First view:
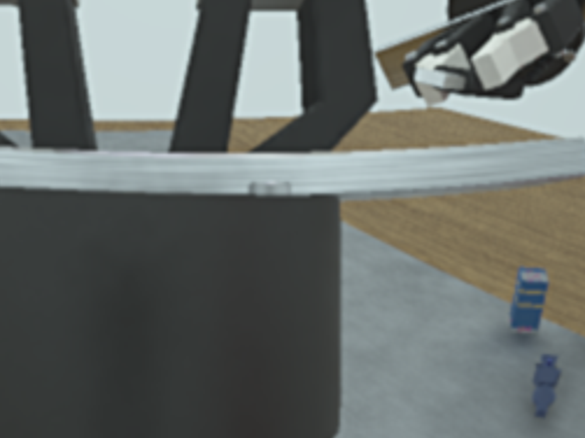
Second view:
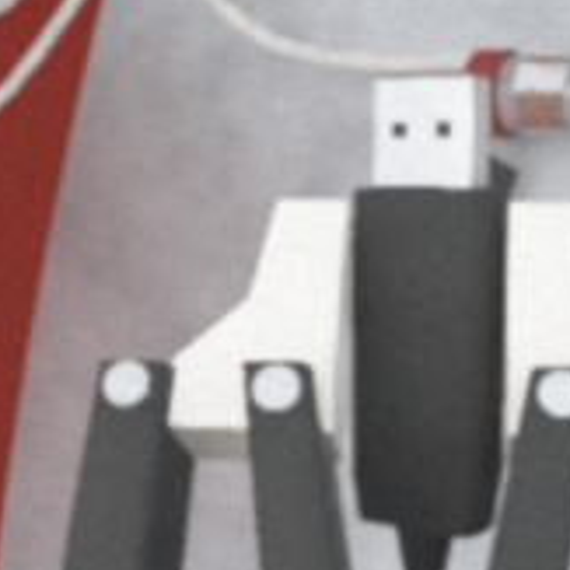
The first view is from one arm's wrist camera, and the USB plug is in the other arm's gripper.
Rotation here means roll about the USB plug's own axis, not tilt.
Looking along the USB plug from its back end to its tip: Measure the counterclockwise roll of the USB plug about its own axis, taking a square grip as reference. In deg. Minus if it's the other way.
26.2
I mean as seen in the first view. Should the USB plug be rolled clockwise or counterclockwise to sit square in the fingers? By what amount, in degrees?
counterclockwise, 26.2°
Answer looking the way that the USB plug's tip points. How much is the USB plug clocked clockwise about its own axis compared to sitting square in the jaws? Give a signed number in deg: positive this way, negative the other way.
-26.2
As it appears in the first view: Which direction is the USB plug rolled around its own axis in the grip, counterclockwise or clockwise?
clockwise
